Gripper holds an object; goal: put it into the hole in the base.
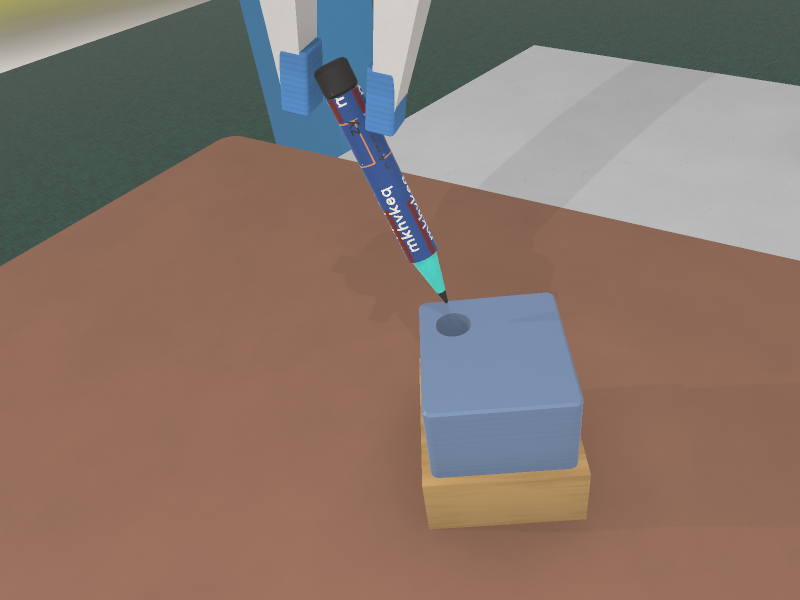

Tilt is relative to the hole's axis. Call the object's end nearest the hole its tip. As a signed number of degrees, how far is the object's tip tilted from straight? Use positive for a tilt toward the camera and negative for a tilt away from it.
+10°

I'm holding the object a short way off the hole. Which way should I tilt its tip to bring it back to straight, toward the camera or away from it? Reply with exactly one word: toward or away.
away

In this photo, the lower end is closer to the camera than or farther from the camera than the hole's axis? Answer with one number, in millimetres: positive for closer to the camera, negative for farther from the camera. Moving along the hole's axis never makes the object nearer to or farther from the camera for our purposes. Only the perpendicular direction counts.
0

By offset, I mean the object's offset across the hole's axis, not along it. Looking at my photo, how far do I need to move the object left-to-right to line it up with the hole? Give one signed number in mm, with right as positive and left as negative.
+2 mm

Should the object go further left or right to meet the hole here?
right

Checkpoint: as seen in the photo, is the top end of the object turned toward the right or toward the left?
left

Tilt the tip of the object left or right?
Left

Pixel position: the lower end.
[446, 302]

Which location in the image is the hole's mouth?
[453, 324]

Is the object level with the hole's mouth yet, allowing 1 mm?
no

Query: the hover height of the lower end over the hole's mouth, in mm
12 mm

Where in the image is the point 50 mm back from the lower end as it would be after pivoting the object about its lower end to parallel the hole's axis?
[436, 191]

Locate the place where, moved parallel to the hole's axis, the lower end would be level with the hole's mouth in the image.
[448, 324]

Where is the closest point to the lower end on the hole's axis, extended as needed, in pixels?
[451, 302]

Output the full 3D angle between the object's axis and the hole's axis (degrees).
21°
